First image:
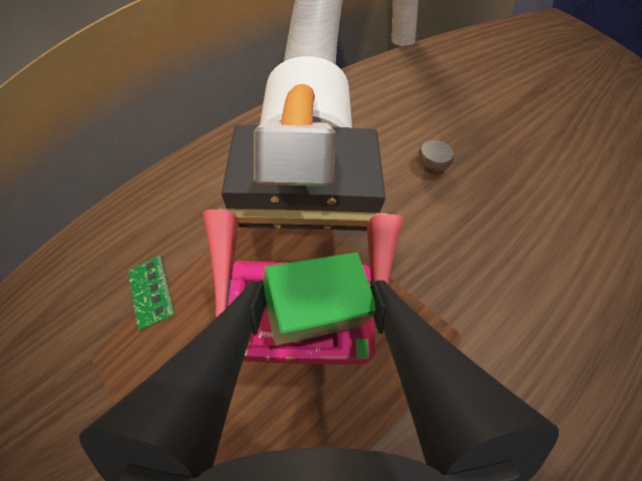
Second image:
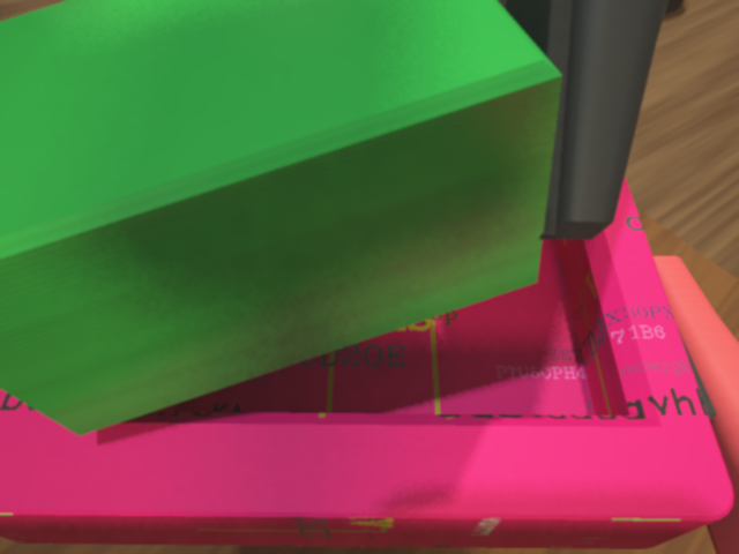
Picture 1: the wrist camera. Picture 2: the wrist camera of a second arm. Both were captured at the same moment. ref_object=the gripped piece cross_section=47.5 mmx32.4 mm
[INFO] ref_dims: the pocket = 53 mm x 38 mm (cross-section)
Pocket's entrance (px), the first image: (289, 311)
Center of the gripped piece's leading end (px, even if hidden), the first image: (311, 307)
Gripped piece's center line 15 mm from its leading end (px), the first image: (317, 297)
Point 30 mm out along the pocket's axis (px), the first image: (287, 289)
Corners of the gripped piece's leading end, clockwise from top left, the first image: (263, 288), (342, 274), (359, 325), (276, 343)
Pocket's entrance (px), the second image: (384, 261)
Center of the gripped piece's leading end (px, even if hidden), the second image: (284, 245)
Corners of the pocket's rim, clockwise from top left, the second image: (200, 154), (568, 156), (637, 408), (135, 404)
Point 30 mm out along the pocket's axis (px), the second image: (392, 43)
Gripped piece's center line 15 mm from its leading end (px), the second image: (238, 148)
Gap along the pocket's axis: 4.6 mm
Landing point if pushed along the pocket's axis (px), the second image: (289, 268)
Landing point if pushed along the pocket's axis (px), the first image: (311, 310)
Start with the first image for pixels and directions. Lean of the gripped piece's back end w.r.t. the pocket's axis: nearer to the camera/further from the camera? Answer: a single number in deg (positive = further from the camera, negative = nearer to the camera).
-1
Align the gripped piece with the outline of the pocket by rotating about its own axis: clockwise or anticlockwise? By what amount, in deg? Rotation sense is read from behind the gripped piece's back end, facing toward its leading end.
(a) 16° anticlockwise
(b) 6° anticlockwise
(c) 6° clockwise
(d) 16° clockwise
d
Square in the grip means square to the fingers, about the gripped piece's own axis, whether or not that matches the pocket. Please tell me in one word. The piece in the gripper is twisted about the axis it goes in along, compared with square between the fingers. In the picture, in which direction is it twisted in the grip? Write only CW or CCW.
CCW
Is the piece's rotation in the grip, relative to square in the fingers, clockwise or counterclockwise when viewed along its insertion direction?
Counterclockwise
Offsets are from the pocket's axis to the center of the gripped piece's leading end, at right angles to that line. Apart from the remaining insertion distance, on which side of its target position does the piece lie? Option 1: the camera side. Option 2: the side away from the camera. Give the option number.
2
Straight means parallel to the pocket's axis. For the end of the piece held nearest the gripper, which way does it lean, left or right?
right
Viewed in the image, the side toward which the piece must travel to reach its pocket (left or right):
Left
